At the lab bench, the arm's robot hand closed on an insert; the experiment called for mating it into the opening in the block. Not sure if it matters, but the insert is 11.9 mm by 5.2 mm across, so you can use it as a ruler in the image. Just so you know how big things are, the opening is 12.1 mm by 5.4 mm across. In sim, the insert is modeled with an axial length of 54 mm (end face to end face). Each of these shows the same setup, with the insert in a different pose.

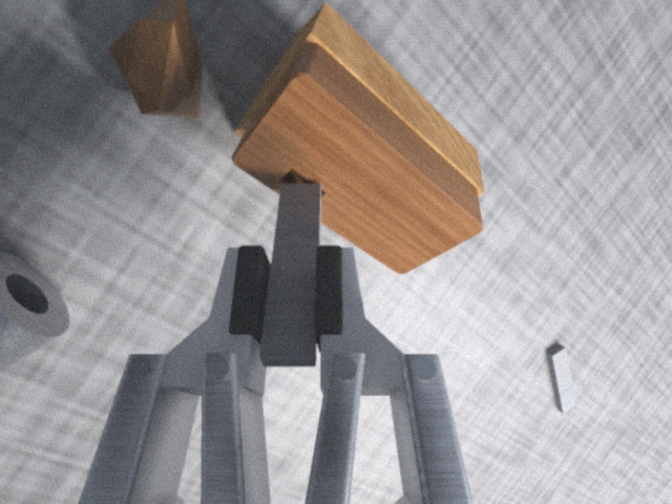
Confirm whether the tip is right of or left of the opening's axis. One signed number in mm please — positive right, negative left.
0.0
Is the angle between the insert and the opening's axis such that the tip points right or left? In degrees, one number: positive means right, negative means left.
-8
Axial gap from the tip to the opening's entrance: 1.0 mm

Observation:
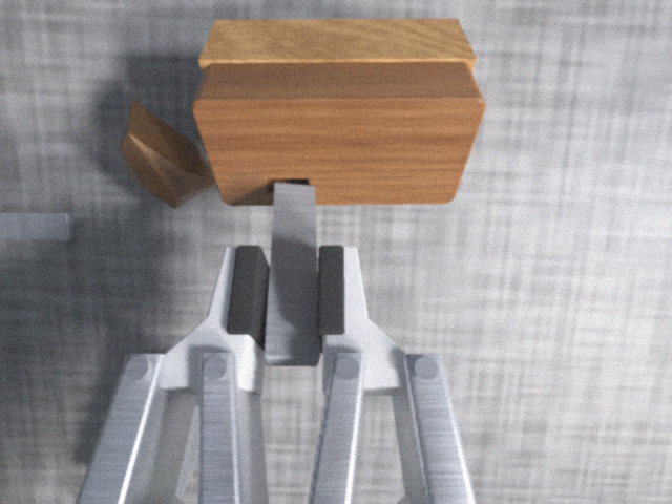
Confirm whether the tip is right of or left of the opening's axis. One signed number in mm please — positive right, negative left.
2.1
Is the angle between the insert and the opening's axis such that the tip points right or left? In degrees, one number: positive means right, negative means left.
-2
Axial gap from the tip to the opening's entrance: 0.4 mm

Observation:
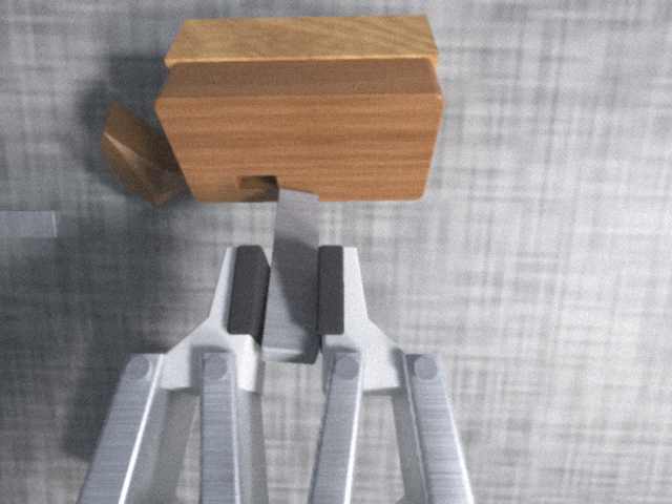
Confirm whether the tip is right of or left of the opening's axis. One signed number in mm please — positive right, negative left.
13.2
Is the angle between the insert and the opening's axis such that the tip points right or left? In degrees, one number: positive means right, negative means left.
0
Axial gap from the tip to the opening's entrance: 2.4 mm

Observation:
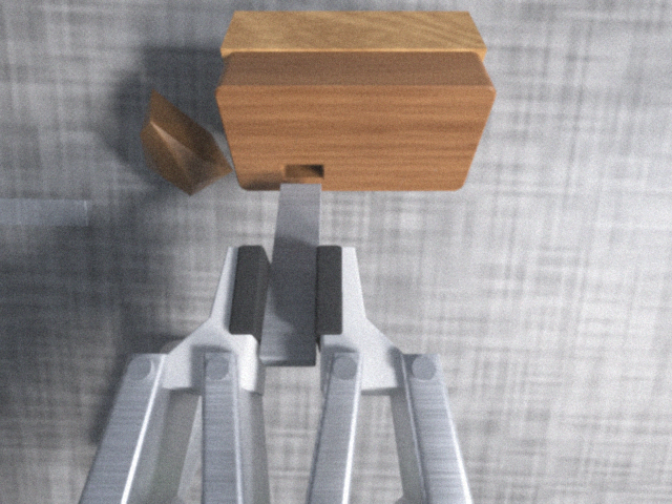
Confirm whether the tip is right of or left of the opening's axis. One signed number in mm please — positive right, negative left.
0.0
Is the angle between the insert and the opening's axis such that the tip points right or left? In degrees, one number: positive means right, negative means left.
0
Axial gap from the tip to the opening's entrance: 7.3 mm

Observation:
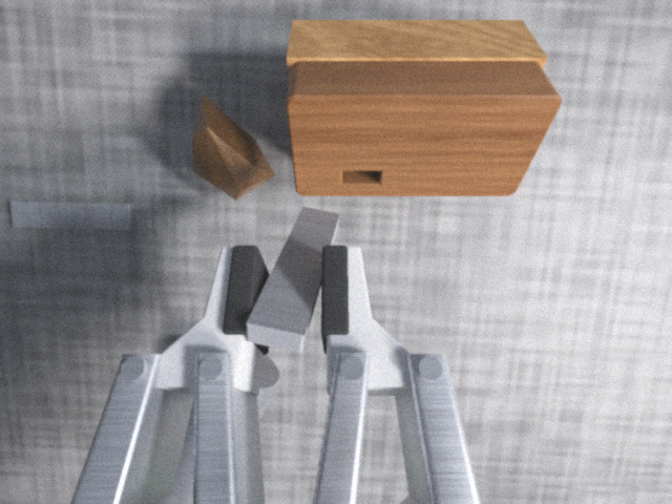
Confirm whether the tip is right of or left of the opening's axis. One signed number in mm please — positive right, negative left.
-13.1
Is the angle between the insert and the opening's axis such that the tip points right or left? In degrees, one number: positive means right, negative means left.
8
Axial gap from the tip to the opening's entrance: 9.8 mm
